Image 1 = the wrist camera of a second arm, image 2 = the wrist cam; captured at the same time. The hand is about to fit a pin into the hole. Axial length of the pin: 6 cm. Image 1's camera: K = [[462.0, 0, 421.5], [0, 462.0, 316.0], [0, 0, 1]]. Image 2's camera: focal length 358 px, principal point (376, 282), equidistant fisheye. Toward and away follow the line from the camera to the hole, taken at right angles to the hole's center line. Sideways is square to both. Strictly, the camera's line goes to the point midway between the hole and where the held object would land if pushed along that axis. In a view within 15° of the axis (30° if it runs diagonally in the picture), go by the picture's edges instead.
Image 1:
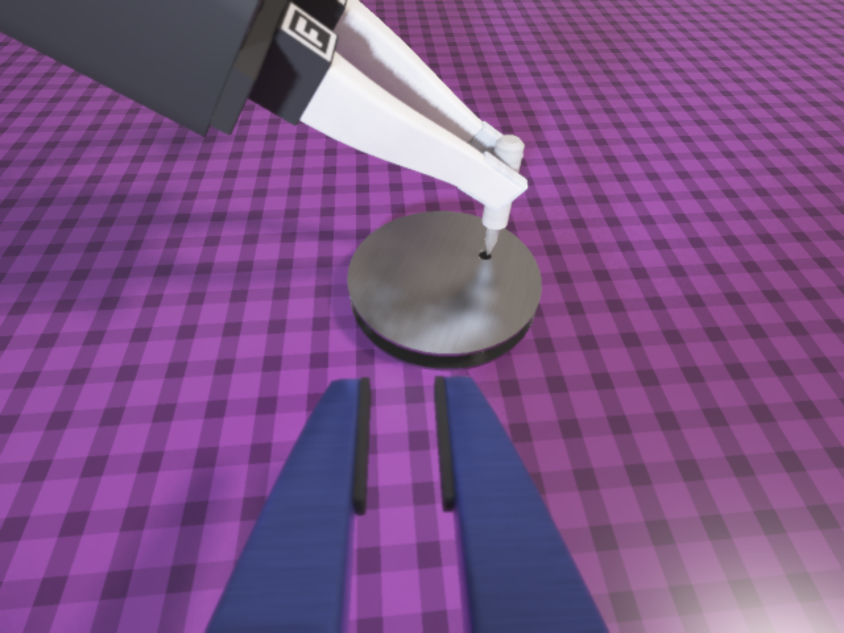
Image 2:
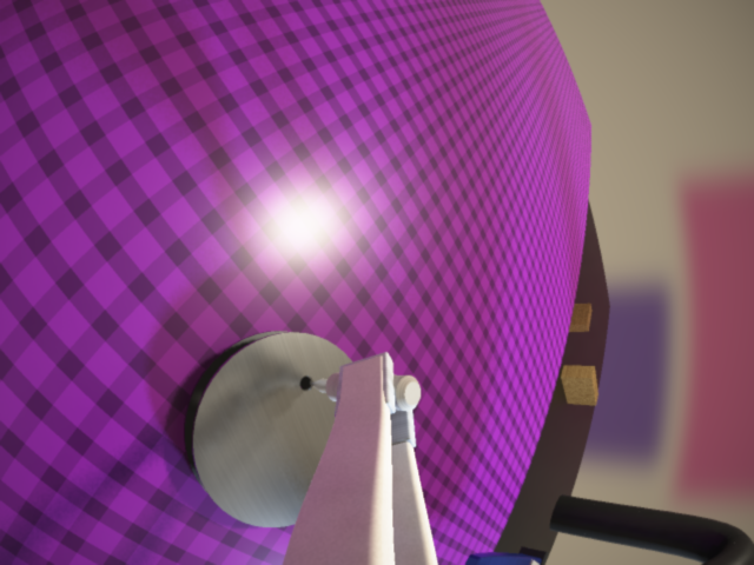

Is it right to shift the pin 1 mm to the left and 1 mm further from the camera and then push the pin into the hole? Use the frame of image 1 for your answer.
No. Swing the pin's tail end 6.0° nearer to the camera, pivoting on its tip. Then make that move, and push it straight in.
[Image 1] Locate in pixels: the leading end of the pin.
(488, 254)
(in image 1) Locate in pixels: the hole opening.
(485, 254)
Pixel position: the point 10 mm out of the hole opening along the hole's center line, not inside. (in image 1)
(487, 239)
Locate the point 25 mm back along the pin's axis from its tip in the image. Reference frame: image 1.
(496, 212)
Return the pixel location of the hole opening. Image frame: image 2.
(306, 383)
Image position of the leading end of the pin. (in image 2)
(311, 384)
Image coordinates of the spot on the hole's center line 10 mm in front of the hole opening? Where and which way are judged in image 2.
(319, 387)
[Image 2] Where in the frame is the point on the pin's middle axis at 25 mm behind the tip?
(345, 388)
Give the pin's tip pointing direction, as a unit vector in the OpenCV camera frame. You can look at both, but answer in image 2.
[-0.69, 0.16, 0.71]
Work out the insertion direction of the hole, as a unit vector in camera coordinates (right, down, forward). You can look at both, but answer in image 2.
[-0.71, 0.06, 0.70]
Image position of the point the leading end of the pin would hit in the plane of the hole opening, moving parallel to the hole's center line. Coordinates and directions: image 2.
(309, 383)
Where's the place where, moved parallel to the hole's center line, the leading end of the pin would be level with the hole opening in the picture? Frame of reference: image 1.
(487, 256)
